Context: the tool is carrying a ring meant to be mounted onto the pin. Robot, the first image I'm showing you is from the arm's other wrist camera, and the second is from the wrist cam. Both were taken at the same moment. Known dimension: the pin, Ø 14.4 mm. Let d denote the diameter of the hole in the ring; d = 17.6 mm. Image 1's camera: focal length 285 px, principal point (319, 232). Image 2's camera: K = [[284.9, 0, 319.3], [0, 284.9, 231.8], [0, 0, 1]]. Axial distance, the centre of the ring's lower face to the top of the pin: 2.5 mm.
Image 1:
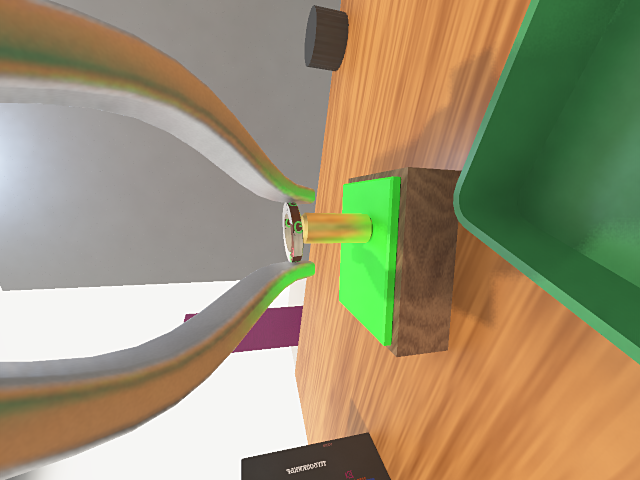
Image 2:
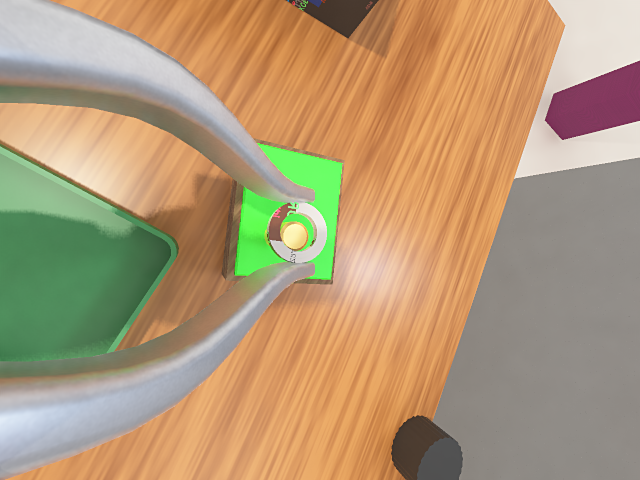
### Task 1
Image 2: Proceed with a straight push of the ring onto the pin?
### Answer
Not yet. Swing the ring's back end 5° toward the bottom of the picture, pivoting on its leading end. Shift the ring 0.0018 m toward the bottom of the picture. Then push it straight on.
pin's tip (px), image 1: (301, 228)
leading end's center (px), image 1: (296, 231)
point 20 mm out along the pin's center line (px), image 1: (257, 227)
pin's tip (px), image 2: (295, 236)
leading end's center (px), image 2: (296, 232)
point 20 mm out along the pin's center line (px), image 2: (311, 237)
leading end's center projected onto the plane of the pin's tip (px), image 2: (294, 232)
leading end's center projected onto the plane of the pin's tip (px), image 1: (301, 231)

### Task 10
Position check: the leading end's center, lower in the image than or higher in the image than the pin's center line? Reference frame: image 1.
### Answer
lower

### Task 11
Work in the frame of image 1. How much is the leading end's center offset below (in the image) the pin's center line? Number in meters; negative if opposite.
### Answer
0.0018
